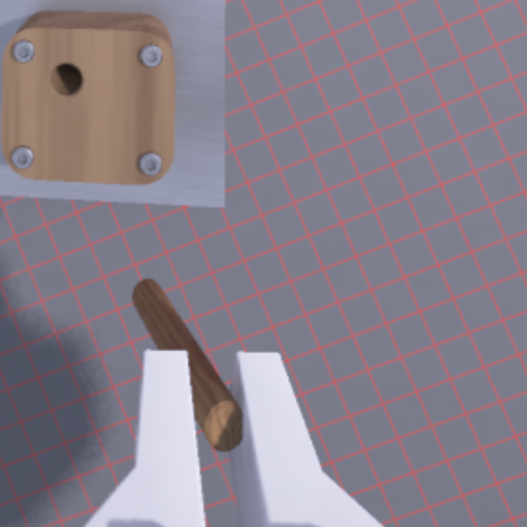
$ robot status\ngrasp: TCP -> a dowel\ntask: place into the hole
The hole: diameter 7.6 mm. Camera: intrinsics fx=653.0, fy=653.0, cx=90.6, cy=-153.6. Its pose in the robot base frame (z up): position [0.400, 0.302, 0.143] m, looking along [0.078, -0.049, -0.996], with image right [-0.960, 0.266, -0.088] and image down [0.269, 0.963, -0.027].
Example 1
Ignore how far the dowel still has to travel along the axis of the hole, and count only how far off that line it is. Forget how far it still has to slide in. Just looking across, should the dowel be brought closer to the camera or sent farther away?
closer
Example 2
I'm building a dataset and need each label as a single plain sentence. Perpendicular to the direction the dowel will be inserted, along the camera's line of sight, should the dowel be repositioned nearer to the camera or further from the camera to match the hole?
It should be repositioned nearer to the camera.
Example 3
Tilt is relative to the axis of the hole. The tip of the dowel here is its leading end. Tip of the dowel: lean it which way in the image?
Right
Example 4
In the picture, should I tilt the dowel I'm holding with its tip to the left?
No
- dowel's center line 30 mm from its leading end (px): [208, 398]
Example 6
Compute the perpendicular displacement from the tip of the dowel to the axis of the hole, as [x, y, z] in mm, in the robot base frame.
[11.4, -30.5, 0.0]
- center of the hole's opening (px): [66, 80]
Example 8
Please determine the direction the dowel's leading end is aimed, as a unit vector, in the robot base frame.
[0.32, 0.08, -0.94]
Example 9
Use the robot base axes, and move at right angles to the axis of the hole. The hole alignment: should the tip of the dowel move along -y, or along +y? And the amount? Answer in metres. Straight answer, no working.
-y, 0.0305 m
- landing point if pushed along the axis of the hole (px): [146, 196]
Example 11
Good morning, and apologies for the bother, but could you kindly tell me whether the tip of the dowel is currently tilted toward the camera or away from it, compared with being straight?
Away
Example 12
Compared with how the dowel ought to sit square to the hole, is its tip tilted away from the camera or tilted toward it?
Away from the camera
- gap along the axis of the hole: 0.0352 m
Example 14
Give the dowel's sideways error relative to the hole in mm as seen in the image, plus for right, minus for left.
+23.0 mm
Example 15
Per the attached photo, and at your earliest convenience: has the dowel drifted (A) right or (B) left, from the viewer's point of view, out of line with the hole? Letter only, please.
A
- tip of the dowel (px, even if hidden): [146, 294]
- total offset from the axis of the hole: 0.0325 m
